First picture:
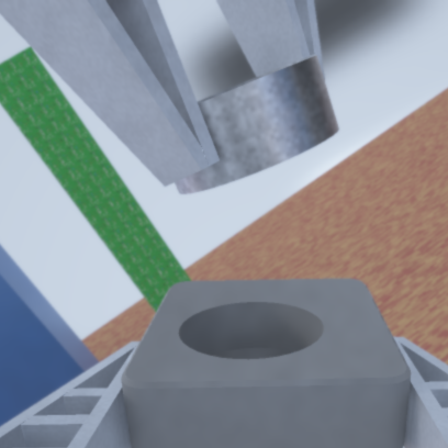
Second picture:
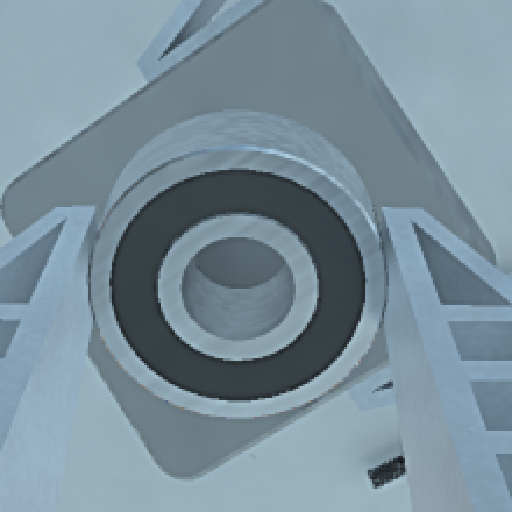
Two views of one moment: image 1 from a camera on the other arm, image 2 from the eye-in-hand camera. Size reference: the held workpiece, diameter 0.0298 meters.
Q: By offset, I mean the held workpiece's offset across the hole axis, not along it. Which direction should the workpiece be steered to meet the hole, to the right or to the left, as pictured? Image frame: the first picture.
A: It should be steered to the left.
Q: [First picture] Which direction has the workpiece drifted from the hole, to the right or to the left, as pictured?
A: It has drifted to the right.
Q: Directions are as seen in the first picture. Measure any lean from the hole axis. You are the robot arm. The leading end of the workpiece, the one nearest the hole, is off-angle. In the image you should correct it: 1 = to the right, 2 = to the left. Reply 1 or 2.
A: 2
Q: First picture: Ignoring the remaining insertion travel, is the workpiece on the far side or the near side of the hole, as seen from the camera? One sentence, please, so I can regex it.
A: It is on the near side.
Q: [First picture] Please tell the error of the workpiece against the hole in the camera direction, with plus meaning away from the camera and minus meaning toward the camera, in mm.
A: -6.1 mm
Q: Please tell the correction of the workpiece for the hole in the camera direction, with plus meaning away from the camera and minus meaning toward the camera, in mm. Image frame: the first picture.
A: +6.1 mm
